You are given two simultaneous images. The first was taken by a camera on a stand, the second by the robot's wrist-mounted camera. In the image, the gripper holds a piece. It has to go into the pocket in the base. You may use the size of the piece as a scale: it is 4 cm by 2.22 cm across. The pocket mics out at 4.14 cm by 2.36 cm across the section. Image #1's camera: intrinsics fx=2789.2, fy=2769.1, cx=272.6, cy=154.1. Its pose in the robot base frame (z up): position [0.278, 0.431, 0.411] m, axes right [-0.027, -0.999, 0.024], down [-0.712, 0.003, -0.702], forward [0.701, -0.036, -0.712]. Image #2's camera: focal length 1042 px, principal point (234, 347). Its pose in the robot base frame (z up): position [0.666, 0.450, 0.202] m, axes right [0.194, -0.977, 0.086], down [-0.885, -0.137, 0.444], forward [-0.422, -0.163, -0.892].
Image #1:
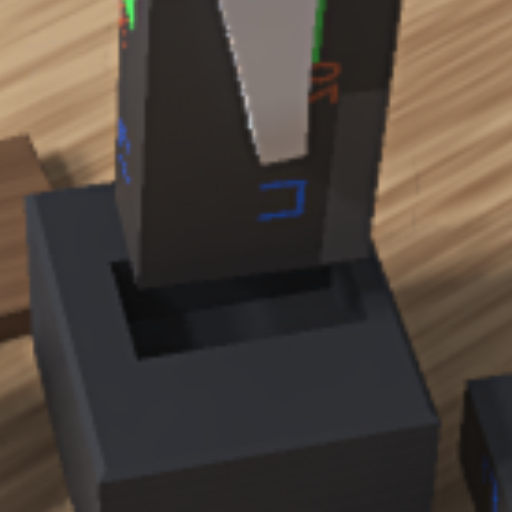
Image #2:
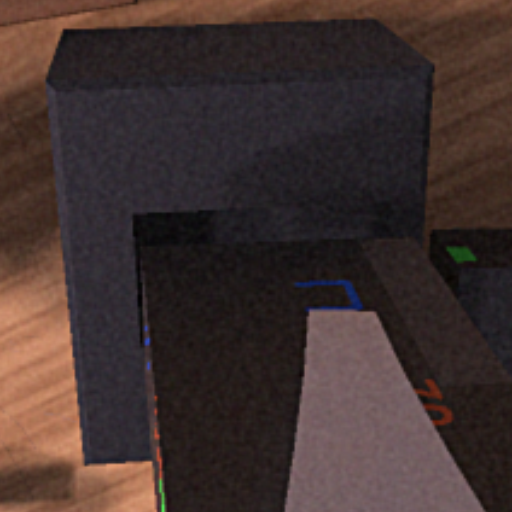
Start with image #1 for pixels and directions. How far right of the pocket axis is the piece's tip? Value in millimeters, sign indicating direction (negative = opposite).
0.0
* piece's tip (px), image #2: (276, 308)
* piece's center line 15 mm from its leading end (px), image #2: (292, 357)
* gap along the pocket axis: 15.4 mm
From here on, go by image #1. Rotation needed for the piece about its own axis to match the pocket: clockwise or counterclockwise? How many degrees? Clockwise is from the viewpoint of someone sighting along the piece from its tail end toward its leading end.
2° counterclockwise
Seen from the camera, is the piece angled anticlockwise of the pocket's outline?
No
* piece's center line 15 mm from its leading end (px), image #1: (244, 168)
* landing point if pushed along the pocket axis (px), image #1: (238, 286)
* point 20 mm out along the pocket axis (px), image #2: (278, 328)
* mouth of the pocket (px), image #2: (263, 276)
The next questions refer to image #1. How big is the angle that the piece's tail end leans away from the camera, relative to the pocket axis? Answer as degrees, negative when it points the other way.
-2
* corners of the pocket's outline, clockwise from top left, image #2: (131, 213), (390, 201), (384, 333), (140, 347)
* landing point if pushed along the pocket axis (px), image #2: (264, 270)
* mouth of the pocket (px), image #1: (238, 291)
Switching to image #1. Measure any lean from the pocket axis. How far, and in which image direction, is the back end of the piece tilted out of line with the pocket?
2° to the right
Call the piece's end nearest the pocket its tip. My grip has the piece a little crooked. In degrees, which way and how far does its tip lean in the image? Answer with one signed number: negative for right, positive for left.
2°
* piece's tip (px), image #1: (240, 227)
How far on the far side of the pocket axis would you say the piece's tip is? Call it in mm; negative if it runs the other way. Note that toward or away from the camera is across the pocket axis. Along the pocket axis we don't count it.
+1.1
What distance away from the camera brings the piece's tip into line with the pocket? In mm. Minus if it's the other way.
-1.1
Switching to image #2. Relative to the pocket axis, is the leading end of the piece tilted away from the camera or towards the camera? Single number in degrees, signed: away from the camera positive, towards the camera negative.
-3
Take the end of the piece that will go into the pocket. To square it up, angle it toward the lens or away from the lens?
Away from the lens
